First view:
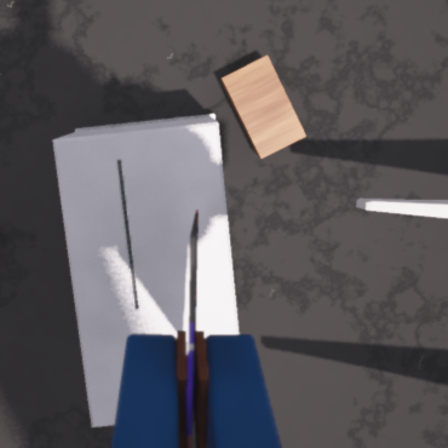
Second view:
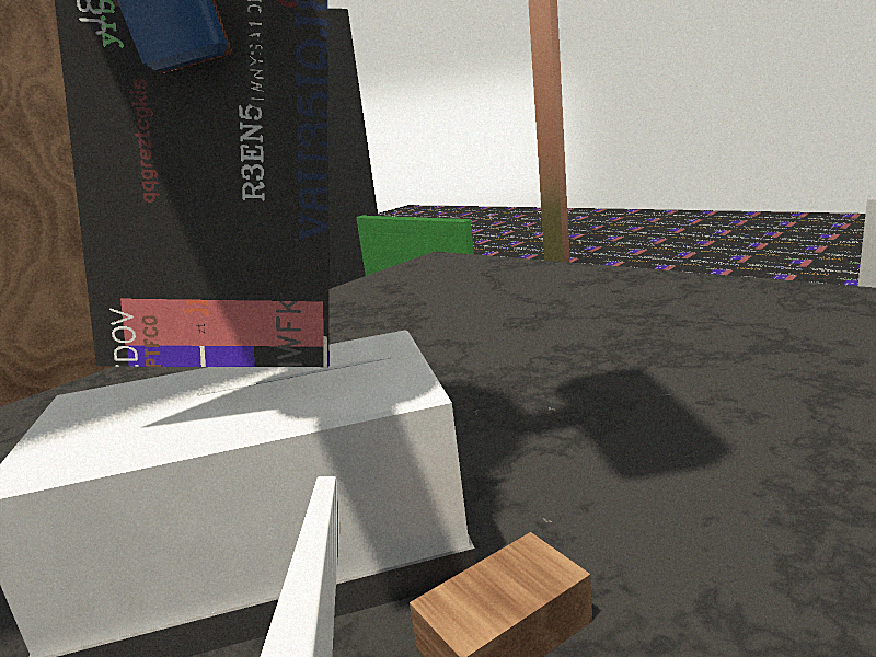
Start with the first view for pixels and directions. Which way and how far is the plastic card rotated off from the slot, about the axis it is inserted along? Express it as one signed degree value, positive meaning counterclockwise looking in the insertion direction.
-7°
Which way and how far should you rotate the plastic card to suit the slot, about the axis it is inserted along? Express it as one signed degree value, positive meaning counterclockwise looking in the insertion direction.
+7°
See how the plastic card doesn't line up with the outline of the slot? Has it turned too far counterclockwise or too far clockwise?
clockwise
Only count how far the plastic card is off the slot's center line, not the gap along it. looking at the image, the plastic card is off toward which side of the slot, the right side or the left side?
the right side
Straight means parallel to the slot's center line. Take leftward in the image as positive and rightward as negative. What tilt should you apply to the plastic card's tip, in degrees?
3°
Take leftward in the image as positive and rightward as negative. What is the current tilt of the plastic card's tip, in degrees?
-3°
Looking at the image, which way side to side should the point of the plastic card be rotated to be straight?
Left
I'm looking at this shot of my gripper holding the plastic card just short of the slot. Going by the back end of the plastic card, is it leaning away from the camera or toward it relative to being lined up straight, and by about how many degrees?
Toward the camera, 9°
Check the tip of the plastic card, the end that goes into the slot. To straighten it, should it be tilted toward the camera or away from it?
Toward the camera
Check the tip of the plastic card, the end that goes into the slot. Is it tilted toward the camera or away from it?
Away from it
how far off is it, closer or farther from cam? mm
farther, 11.1 mm
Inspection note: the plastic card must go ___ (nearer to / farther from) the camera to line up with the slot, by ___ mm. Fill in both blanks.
Nearer to, 11.1 mm
